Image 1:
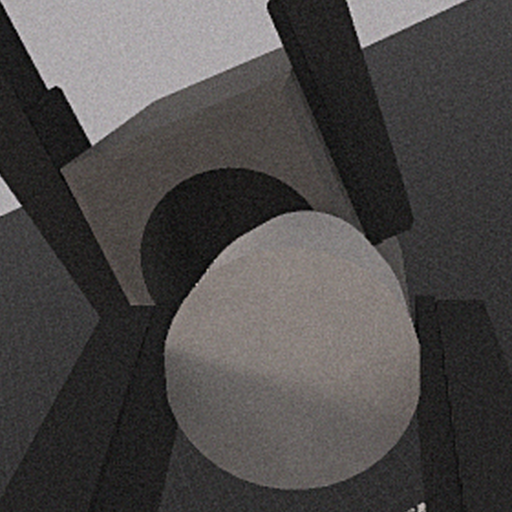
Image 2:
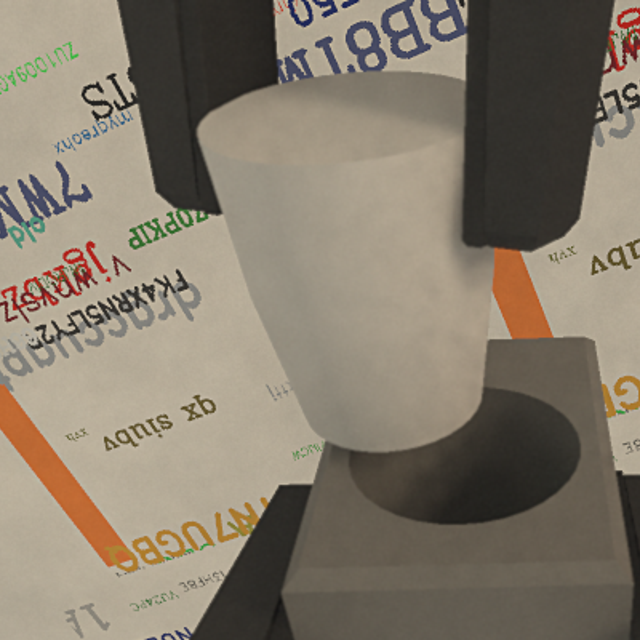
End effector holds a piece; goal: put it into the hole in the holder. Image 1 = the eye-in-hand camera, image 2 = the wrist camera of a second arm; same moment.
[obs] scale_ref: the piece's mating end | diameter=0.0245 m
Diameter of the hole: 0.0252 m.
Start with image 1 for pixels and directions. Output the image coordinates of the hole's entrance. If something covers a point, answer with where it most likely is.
(235, 261)
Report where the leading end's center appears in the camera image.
(307, 285)
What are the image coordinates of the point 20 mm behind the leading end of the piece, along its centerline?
(298, 337)
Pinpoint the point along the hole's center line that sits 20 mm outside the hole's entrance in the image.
(215, 314)
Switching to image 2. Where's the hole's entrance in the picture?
(465, 448)
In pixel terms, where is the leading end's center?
(393, 397)
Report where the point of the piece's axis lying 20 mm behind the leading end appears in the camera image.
(365, 227)
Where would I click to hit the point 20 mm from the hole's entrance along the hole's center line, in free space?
(450, 277)
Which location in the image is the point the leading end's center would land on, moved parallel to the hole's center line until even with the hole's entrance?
(397, 421)
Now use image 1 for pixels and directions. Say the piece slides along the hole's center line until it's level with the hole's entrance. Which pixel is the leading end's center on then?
(308, 277)
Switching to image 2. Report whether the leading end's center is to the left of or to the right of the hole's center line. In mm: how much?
left, 7.1 mm
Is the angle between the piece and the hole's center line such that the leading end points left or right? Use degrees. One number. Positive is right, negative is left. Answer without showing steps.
1
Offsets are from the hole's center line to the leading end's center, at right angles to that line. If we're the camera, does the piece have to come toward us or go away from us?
toward us
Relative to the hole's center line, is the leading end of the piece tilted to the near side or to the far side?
far side
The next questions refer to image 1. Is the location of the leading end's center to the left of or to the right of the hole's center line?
right
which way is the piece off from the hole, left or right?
right
